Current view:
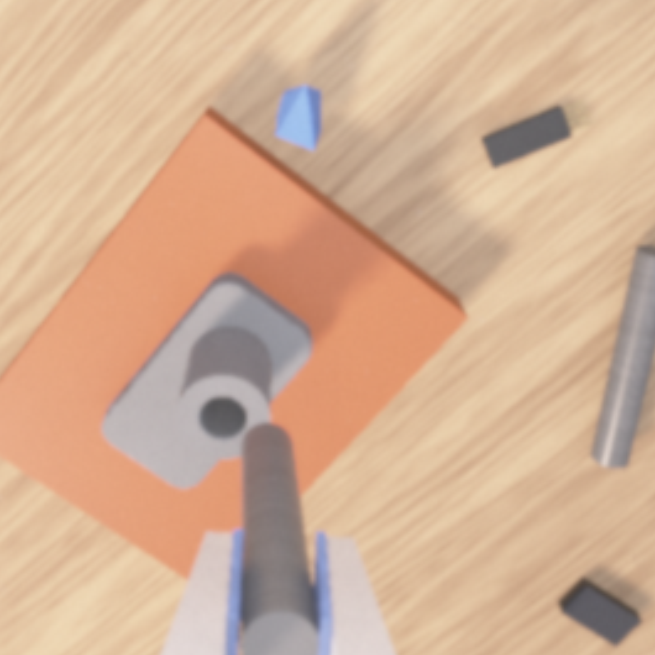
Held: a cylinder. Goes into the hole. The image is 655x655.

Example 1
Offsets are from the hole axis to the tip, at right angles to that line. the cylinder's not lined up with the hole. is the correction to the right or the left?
to the left

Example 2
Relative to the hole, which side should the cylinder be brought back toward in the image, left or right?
Left

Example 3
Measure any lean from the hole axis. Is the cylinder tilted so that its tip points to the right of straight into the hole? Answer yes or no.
no

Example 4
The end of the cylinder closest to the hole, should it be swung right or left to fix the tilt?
It should be swung right.

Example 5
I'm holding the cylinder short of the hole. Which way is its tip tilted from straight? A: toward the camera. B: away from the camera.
B

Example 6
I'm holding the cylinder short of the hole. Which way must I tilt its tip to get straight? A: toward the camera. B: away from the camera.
A

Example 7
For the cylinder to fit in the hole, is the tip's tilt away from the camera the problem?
Yes

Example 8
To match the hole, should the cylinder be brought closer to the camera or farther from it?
Farther

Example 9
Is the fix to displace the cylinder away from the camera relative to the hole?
Yes
